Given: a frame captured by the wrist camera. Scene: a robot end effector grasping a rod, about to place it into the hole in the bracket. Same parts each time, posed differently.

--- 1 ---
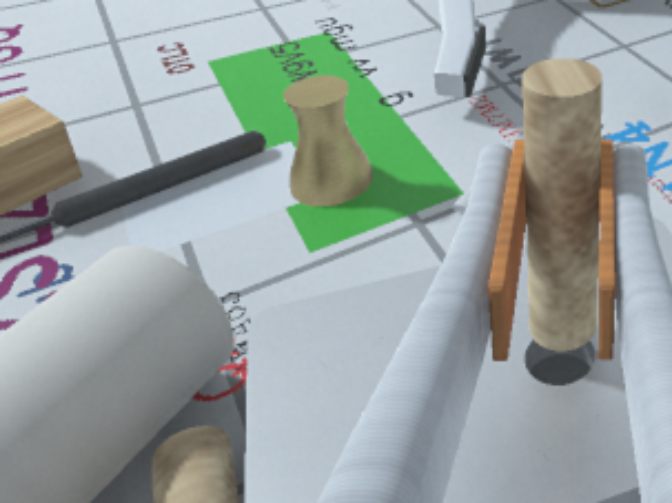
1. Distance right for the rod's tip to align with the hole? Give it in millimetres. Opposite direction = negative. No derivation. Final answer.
-1
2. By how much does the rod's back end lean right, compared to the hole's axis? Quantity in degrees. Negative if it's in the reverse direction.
0
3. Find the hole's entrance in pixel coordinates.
(560,355)
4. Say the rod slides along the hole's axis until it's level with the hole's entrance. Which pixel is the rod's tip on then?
(563,342)

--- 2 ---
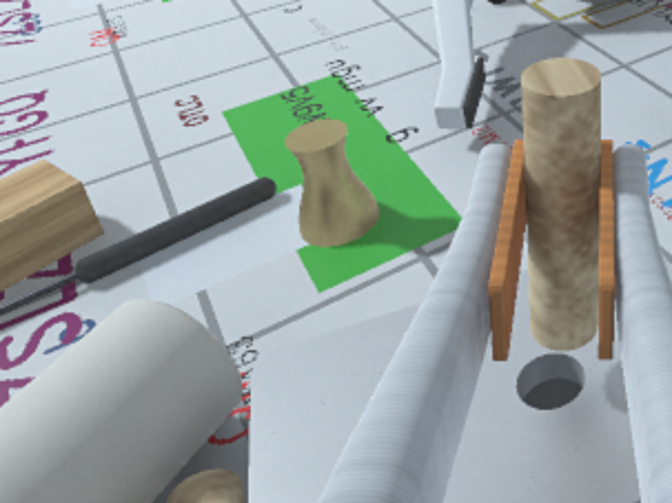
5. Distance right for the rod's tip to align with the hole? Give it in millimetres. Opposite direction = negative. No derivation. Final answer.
-4
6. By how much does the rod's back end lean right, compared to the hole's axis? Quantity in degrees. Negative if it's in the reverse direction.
5
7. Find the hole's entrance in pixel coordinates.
(550,380)
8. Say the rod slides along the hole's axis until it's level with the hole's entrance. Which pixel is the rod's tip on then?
(570,369)

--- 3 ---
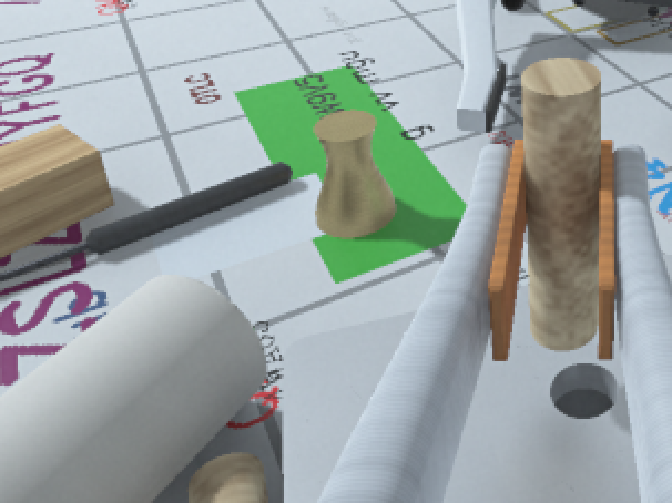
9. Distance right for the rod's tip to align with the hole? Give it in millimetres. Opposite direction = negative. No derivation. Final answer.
4
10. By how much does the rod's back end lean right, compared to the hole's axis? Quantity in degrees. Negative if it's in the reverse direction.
-1
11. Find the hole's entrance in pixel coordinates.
(584,389)
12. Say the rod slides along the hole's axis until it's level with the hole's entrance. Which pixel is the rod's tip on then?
(563,381)

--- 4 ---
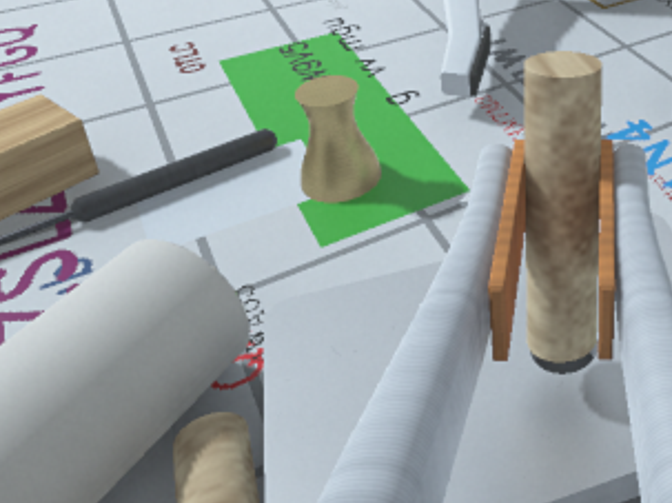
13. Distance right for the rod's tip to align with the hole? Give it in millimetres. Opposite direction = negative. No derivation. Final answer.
0
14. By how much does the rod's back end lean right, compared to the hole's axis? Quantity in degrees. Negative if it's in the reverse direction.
1
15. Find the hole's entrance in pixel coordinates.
(564,346)
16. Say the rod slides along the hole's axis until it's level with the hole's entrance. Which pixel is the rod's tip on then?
(562,374)

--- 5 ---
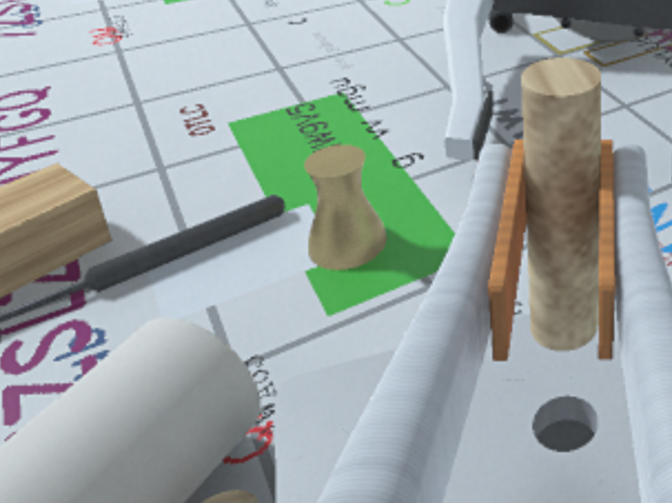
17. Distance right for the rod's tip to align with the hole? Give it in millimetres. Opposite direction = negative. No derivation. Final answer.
0
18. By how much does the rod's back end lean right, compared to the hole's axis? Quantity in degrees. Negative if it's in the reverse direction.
0
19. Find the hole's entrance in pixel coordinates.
(565,423)
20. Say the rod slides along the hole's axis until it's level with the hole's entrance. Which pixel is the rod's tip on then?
(565,423)

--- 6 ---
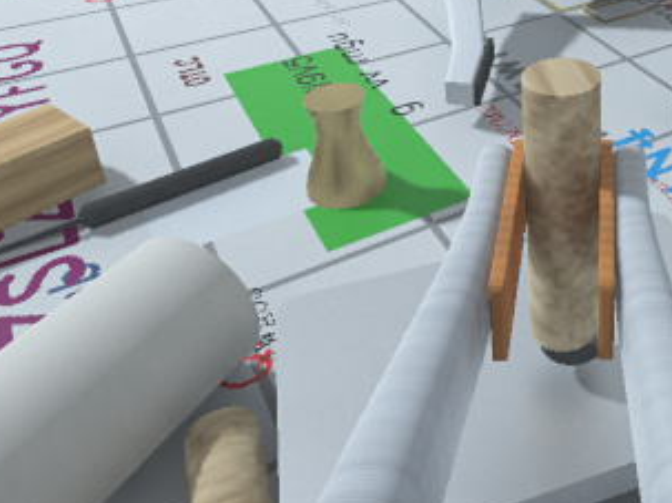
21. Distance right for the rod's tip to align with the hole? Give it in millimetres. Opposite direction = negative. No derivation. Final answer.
2
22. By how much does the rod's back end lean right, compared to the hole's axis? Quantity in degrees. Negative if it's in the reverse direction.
0
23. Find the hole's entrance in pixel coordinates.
(573,338)
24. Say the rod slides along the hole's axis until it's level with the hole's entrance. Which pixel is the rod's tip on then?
(564,356)

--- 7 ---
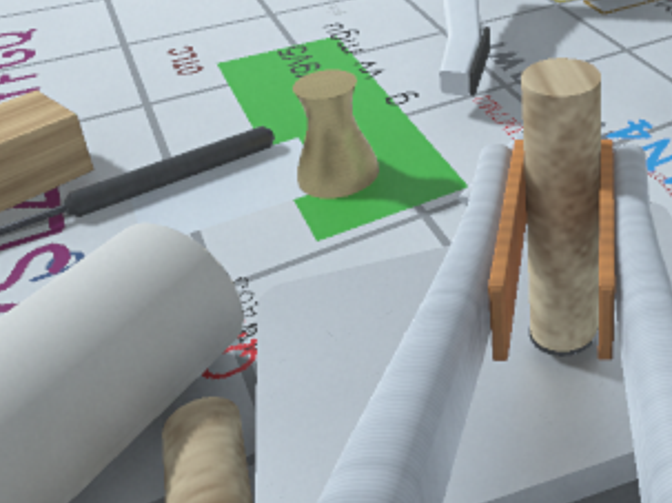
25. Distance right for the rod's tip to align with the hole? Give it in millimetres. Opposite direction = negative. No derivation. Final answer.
0
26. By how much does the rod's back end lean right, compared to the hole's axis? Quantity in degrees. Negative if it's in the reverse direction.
0
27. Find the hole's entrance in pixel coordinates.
(563,329)
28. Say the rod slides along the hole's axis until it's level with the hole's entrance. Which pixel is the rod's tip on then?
(564,336)
